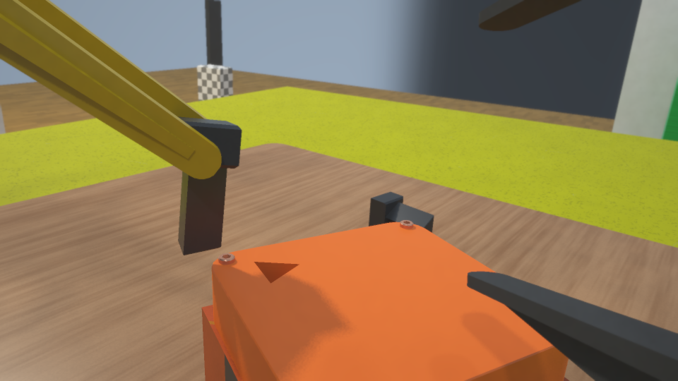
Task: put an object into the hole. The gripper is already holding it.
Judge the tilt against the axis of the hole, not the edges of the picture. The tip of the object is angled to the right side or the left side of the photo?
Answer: It is angled to the left side.
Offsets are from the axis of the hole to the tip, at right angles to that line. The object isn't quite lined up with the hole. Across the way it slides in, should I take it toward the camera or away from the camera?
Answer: toward
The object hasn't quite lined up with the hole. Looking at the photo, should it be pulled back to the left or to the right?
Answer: It should be pulled back to the right.
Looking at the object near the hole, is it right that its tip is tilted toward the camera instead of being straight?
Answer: Yes
